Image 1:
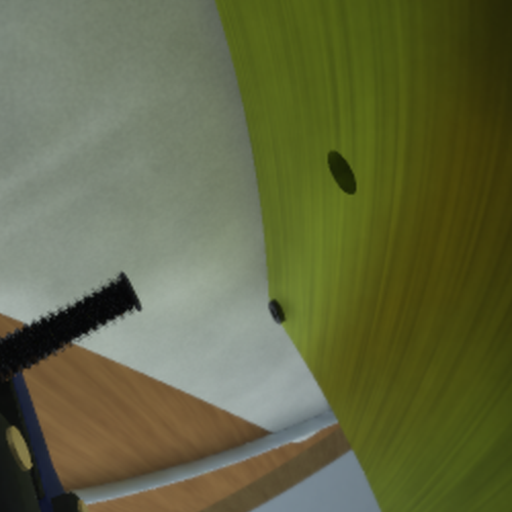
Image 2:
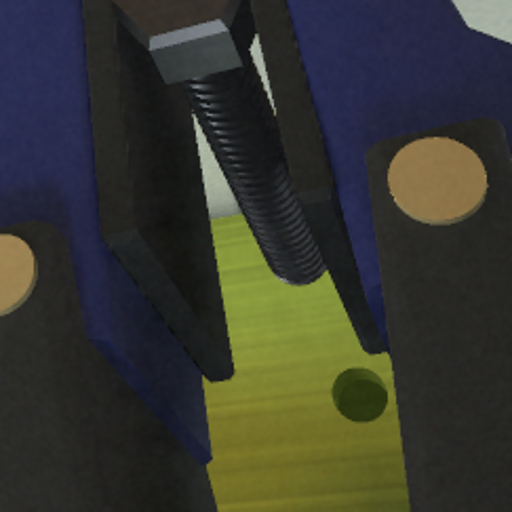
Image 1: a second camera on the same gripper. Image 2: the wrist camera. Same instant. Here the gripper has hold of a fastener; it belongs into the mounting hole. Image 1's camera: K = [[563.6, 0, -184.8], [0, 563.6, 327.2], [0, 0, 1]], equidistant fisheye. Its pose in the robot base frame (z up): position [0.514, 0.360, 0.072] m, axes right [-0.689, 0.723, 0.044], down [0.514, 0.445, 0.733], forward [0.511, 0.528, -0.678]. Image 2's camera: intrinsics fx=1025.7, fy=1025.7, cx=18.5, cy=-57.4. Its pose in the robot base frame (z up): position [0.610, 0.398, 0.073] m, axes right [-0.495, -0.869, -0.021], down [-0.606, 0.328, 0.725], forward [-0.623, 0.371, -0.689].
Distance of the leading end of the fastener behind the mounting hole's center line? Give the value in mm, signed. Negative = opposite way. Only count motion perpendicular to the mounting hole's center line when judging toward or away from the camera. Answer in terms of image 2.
1.0
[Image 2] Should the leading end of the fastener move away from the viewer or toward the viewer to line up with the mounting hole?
toward
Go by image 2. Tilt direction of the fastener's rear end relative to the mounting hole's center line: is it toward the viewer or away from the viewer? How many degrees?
0°
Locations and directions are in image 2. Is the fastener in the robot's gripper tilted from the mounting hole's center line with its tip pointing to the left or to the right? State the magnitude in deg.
left, 1°
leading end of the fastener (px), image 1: [132, 290]
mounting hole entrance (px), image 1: [341, 172]
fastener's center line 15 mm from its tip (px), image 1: [33, 343]
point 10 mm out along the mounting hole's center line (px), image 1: [289, 206]
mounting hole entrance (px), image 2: [359, 394]
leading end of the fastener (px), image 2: [298, 258]
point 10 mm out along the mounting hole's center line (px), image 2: [344, 363]
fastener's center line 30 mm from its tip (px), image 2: [223, 88]
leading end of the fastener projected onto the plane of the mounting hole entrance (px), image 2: [358, 385]
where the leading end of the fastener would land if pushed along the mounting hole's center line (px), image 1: [337, 168]
